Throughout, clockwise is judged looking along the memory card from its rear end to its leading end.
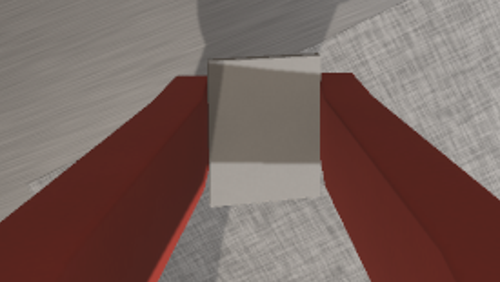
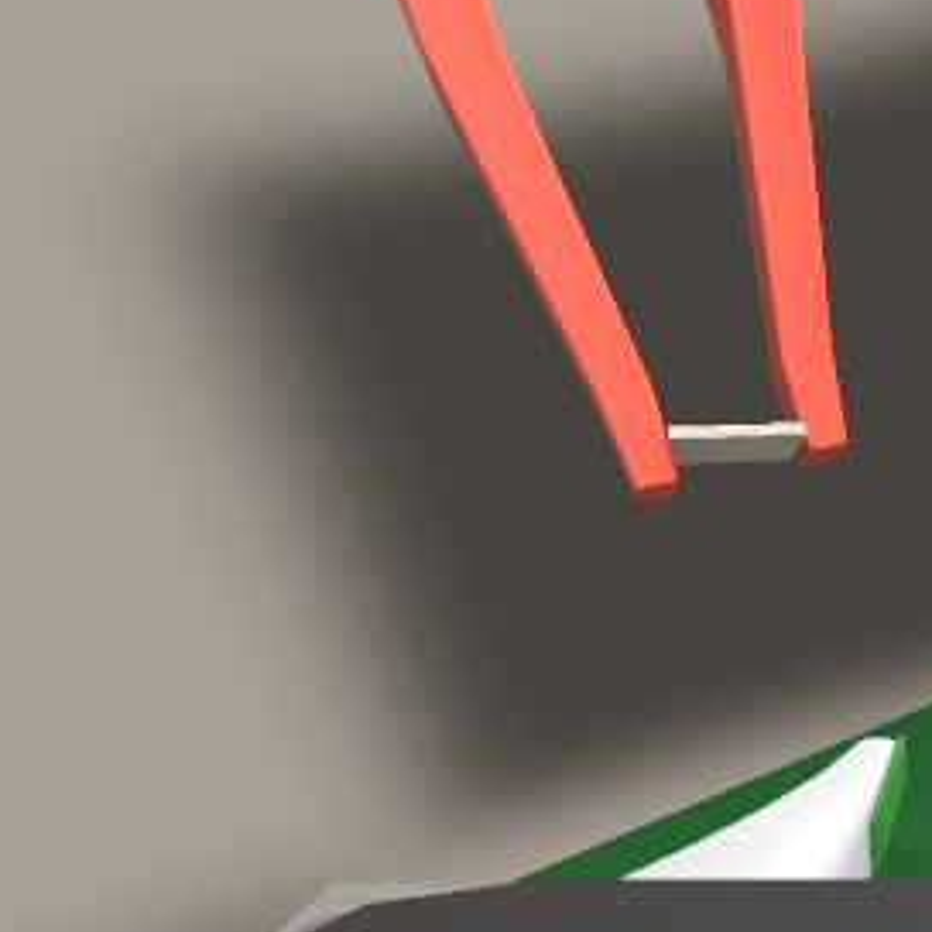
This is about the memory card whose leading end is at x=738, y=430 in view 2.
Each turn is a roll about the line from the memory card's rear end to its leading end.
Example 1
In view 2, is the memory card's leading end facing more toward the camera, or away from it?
Toward
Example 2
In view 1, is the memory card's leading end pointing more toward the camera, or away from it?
Away
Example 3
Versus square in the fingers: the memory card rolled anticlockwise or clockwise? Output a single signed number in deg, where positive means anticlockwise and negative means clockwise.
+10
